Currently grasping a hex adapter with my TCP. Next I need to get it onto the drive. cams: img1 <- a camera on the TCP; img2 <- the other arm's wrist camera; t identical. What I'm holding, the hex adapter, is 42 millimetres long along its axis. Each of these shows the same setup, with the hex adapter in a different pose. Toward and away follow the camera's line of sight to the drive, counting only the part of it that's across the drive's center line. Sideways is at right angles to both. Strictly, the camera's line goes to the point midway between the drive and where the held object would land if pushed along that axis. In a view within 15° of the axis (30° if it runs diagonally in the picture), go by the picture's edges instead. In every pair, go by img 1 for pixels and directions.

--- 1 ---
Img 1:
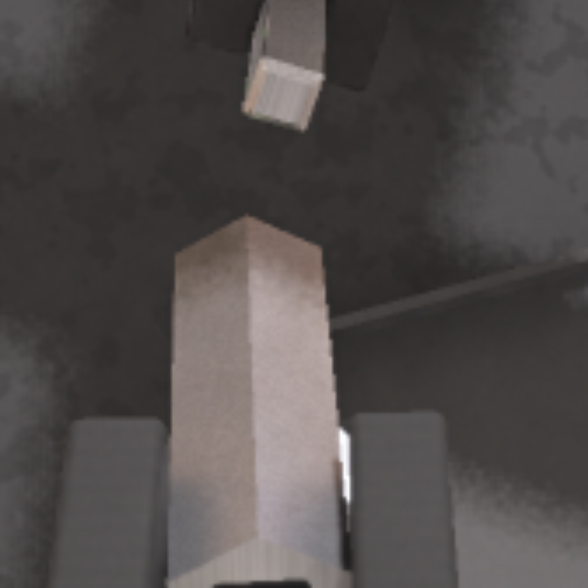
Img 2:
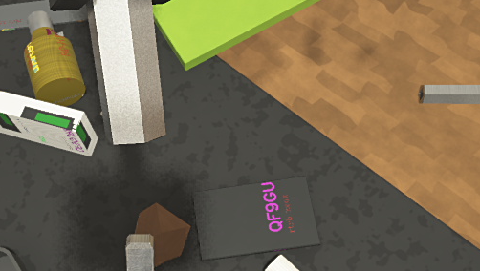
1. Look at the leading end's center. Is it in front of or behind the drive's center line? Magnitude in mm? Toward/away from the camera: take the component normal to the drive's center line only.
8.5 mm behind
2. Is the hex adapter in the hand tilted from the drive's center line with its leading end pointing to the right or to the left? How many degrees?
4° left
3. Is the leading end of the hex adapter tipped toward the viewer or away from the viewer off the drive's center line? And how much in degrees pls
4° toward
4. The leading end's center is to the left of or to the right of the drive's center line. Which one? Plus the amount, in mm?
1.3 mm left
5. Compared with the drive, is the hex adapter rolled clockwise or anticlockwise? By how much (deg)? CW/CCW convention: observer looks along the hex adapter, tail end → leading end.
19° anticlockwise
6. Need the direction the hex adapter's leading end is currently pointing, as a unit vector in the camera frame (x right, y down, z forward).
[-0.06, -0.46, 0.89]

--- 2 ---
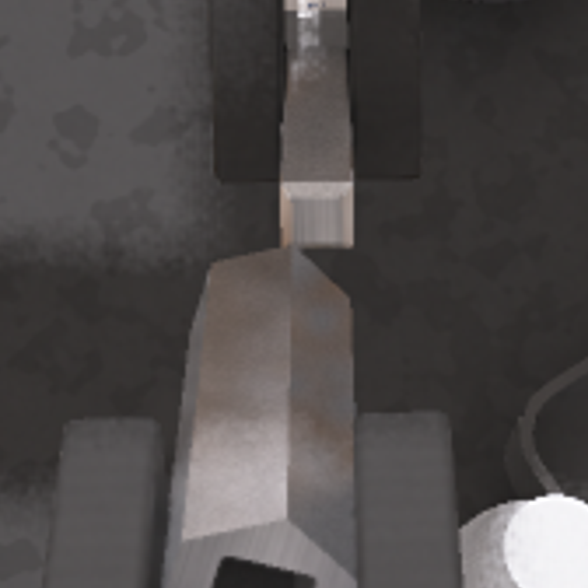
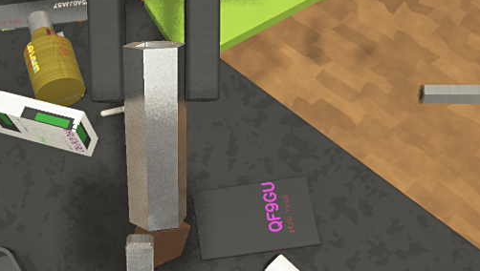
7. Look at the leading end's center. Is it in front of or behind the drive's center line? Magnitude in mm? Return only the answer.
8.9 mm behind
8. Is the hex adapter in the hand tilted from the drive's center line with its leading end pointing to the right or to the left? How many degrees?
0°
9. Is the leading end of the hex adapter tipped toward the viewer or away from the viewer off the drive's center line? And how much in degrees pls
1° toward
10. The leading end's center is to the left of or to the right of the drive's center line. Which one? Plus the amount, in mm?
3.8 mm left
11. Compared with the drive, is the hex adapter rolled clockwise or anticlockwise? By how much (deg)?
18° clockwise
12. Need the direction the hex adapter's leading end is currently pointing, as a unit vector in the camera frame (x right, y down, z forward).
[-0.01, -0.36, 0.93]

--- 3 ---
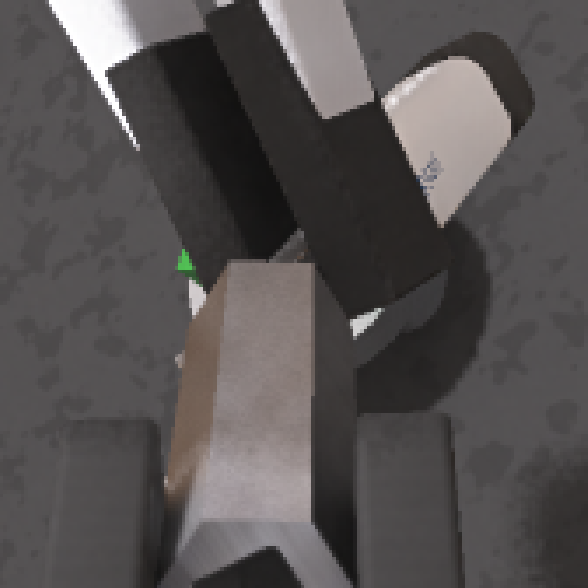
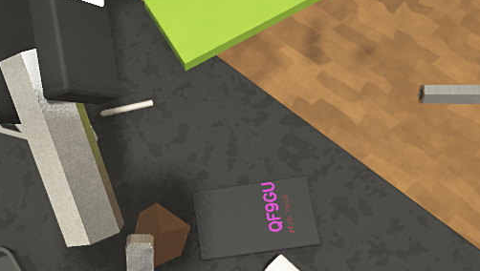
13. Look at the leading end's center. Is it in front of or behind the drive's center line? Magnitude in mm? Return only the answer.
10.1 mm in front
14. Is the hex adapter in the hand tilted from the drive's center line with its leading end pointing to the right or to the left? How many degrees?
16° left
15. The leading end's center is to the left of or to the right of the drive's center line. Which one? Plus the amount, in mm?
0.6 mm right
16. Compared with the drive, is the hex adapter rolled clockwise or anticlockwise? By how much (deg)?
2° clockwise
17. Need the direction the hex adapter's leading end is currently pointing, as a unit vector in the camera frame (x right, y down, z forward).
[0.00, -0.33, 0.94]

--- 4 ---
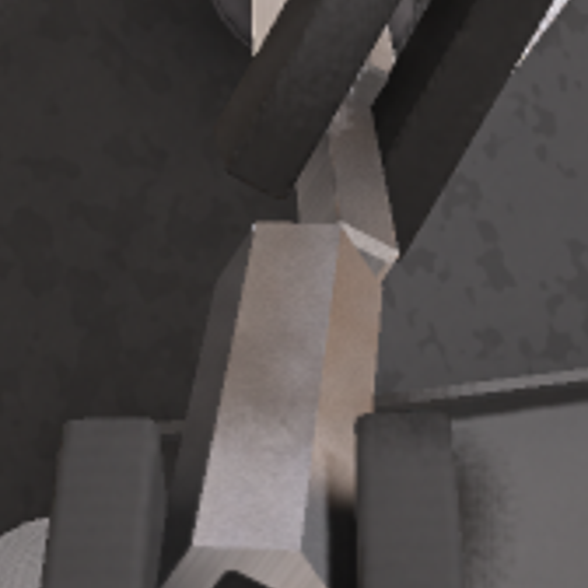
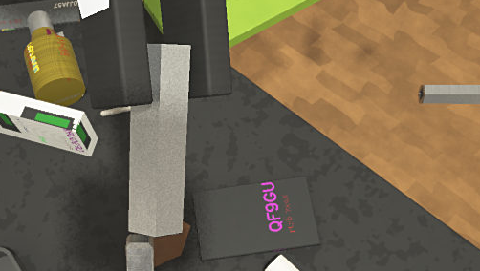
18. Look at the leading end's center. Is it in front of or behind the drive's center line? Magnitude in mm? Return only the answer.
0.1 mm behind
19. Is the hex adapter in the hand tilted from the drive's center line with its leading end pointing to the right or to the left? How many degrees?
7° right
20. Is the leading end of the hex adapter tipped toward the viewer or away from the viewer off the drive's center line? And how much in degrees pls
6° toward
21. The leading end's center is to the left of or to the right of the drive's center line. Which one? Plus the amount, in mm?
4.7 mm left
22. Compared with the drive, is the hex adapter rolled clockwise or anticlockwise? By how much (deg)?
1° anticlockwise
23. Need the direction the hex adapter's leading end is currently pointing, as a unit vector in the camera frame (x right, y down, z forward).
[0.07, -0.46, 0.89]

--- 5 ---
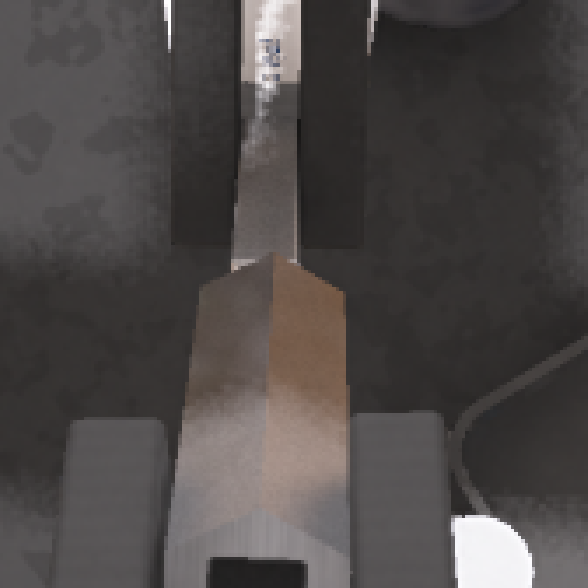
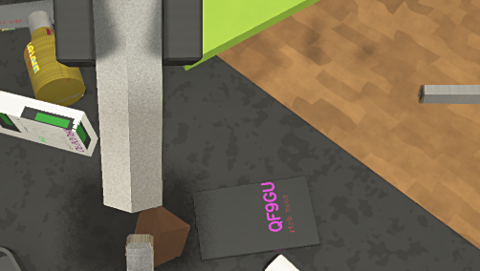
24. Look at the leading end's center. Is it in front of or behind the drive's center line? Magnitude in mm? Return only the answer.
2.9 mm in front
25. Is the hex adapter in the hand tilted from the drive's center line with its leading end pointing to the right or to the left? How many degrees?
1° right
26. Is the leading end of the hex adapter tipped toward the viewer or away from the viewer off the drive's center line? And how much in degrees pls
2° away
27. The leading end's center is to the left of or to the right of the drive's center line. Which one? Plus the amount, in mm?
0.7 mm right
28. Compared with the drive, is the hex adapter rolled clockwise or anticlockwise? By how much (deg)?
2° clockwise
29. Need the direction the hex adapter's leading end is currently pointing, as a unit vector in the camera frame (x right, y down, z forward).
[0.00, -0.33, 0.94]
